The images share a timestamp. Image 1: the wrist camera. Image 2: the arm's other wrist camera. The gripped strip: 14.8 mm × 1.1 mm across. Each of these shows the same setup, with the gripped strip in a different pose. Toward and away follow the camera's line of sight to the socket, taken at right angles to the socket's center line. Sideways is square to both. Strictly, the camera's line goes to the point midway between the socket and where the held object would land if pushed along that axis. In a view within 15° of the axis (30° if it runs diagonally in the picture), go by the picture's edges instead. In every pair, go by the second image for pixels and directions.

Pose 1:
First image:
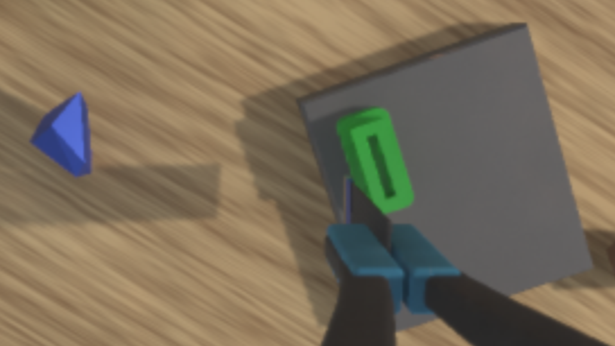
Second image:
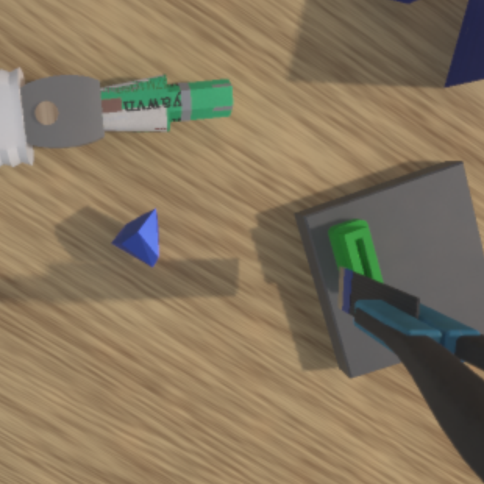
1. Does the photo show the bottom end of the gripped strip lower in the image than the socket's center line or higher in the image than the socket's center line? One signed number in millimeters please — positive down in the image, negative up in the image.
12
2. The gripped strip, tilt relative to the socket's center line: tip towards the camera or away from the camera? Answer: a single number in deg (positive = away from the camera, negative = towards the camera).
2
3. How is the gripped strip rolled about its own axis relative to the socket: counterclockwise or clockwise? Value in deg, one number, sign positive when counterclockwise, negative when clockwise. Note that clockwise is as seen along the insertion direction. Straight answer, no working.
-19
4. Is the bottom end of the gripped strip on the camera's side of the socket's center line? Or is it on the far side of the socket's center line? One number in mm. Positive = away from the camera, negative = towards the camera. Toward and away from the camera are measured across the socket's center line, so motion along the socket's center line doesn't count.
-4

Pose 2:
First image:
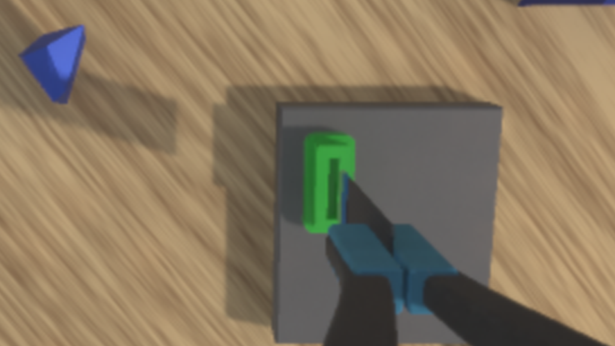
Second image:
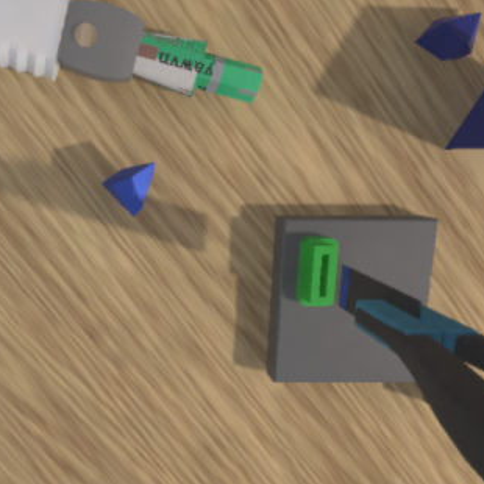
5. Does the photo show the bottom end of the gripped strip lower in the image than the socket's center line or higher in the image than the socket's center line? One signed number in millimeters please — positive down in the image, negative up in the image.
0
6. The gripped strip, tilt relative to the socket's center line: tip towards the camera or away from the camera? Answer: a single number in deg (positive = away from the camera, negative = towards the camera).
0
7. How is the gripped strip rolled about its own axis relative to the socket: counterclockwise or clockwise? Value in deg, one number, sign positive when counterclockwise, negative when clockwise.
0
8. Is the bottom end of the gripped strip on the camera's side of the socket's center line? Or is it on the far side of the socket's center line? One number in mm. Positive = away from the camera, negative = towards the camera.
0
